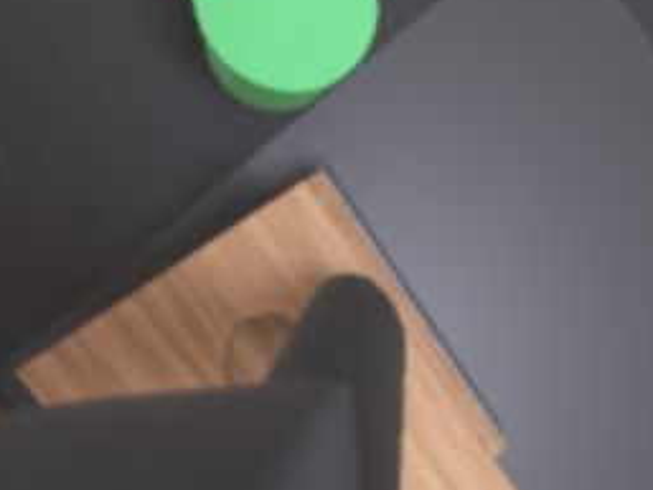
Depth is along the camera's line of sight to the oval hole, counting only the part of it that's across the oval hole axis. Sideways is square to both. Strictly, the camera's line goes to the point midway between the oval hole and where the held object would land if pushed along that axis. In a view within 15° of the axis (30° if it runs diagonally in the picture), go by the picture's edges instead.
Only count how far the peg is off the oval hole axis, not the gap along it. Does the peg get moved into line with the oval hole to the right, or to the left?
left

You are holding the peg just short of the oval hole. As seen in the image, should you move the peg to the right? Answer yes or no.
No

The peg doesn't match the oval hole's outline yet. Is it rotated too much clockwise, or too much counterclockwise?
It's rotated too much clockwise.

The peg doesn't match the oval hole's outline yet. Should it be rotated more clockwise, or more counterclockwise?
It should be rotated more counterclockwise.

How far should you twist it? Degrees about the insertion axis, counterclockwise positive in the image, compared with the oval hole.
+21

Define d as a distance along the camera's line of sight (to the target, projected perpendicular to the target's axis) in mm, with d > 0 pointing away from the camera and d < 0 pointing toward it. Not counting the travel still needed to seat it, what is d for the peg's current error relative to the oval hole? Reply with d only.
-15.1
